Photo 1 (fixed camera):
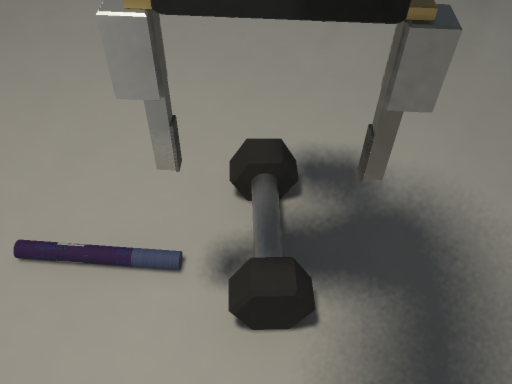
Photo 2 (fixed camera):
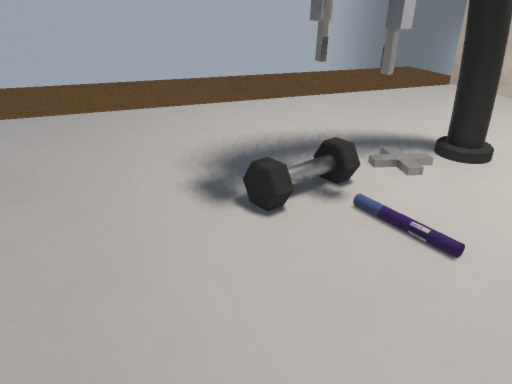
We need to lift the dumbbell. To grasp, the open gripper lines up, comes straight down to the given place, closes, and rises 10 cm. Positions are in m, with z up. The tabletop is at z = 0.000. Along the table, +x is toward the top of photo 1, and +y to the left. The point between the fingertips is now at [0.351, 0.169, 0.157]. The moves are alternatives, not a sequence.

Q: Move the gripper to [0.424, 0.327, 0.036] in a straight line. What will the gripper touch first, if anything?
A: Nothing

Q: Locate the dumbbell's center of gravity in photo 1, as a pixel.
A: [267, 225]

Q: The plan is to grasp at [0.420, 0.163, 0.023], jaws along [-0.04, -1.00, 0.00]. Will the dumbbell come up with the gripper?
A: Yes
